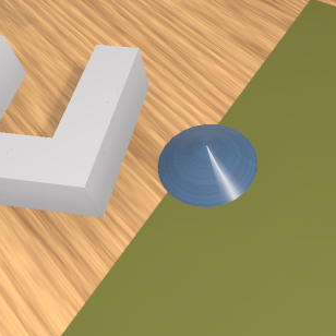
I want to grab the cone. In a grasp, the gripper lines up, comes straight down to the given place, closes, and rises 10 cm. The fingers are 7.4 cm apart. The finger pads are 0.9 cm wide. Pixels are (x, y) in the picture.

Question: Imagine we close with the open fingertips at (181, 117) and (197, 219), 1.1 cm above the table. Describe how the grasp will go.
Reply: It slips out of the fingers as they lift.
